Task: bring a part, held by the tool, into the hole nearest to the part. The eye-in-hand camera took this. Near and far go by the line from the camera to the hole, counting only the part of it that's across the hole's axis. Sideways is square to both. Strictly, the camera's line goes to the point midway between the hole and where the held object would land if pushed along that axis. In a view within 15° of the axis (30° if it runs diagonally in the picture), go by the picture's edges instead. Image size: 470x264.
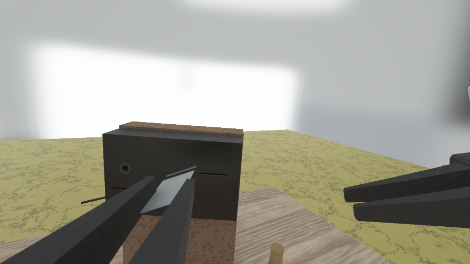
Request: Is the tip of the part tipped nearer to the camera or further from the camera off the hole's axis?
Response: nearer
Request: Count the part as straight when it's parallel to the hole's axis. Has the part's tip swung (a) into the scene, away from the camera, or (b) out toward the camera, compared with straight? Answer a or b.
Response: b
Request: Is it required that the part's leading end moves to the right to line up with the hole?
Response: yes
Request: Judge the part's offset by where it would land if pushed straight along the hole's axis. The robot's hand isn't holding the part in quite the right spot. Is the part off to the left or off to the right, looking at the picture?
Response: It's off to the left.
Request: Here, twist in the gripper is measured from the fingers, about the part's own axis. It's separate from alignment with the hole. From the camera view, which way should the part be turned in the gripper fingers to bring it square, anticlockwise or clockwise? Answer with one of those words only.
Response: clockwise
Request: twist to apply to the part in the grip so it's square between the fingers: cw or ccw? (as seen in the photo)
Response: cw
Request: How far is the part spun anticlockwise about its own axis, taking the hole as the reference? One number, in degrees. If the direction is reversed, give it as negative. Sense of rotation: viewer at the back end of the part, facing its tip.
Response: +23
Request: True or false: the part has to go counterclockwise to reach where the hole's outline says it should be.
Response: False.
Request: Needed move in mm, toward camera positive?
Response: -3.8 mm
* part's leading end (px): [181, 170]
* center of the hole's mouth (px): [213, 174]
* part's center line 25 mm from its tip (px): [173, 184]
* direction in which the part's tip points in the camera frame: [0.01, -0.22, 0.98]
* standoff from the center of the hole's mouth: 28.2 mm
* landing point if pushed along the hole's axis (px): [189, 159]
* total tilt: 2 degrees
